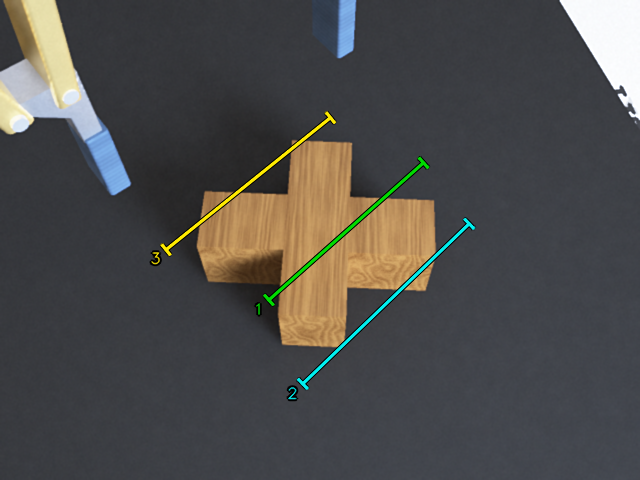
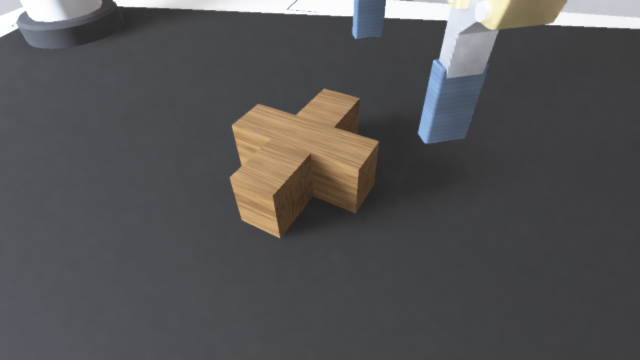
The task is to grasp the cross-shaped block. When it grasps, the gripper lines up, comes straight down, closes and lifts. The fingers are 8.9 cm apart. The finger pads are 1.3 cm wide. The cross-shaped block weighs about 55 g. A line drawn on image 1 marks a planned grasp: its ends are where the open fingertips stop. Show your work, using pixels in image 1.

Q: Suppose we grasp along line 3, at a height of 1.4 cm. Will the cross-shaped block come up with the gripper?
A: Open fingertips: (166, 249) and (330, 117)
Way in: clear.
The fingers overlap it by 1.6 cm from their tips.
They meet a corner or a slope.
That's too steep for friction to hold.
Answer: No
